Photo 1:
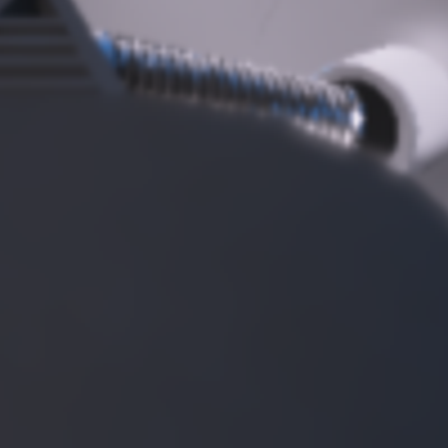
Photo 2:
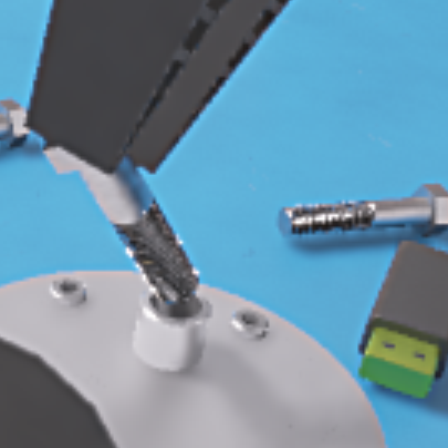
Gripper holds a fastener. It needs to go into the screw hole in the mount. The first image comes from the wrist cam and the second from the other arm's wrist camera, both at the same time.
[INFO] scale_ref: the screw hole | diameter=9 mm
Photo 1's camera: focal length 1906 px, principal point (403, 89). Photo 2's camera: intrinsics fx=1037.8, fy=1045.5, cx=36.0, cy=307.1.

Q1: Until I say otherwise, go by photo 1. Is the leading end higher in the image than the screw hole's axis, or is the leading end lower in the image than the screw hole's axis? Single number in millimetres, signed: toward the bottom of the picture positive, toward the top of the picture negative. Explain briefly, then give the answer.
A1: Leading end at (338, 130), screw hole at (354, 127)
Gap along the axis ≈ 3.4 mm
Pushed straight in, it lands at (355, 124)
Its miss has a component of 2.8 px toward the top of the picture
Scale that way ≈ 11.07 px/mm
Offset = 2.8 / 11.07 = 0.3 mm
Answer: -0.3

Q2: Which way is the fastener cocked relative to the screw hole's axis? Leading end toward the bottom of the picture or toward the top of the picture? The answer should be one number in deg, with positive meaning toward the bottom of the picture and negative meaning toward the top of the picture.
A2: 26

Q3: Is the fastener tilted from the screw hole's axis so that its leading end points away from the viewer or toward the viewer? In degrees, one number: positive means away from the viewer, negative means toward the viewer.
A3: -24
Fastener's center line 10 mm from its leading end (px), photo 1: (242, 110)
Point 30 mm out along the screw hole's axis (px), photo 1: (180, 189)
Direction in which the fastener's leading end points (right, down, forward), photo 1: [0.80, 0.18, 0.58]
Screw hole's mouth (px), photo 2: (176, 303)
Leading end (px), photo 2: (177, 285)
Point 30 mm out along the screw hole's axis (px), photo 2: (204, 146)
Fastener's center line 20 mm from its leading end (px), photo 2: (138, 220)
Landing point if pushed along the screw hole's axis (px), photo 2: (174, 302)

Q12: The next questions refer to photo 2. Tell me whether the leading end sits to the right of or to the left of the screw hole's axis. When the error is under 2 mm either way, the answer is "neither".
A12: neither
